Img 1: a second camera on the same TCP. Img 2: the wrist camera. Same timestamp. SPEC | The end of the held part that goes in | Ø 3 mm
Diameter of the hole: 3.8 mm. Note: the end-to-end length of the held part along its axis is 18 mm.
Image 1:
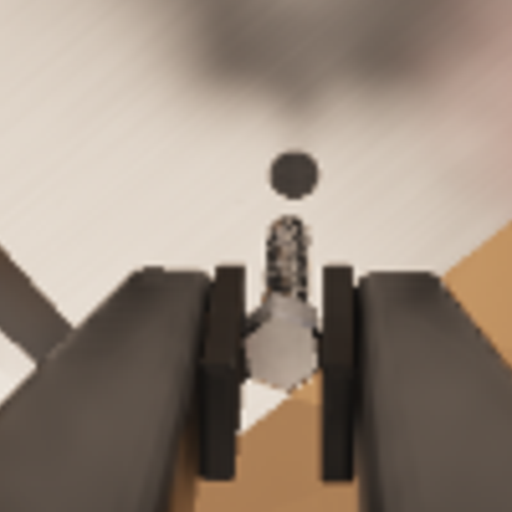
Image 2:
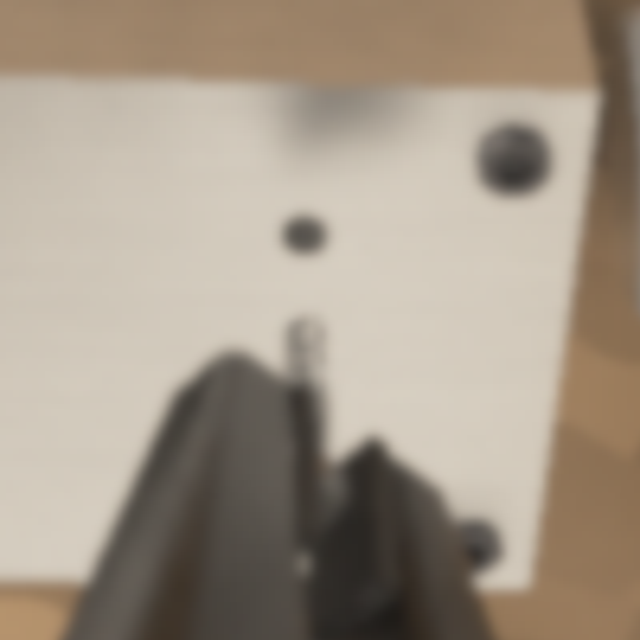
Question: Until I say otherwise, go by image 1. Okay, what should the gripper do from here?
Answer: It's lined up and straight, so push it straight in.
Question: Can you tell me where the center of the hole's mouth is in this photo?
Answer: [293, 174]
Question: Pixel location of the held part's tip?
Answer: [289, 234]
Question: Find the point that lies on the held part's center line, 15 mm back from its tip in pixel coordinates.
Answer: [283, 329]
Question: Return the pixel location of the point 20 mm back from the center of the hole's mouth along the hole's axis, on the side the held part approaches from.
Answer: [286, 285]
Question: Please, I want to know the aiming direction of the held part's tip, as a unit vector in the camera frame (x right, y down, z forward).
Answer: [0.03, -0.15, 0.99]
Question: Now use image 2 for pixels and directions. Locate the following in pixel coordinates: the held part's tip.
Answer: [305, 330]
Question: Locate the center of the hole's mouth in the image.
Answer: [305, 235]
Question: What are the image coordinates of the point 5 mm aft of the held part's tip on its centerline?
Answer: [306, 375]
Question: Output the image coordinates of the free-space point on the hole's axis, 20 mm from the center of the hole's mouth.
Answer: [306, 408]
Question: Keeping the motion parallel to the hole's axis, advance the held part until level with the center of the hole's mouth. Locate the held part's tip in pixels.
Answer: [305, 235]
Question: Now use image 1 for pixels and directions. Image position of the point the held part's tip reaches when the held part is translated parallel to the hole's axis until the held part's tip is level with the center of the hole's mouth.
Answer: [293, 174]
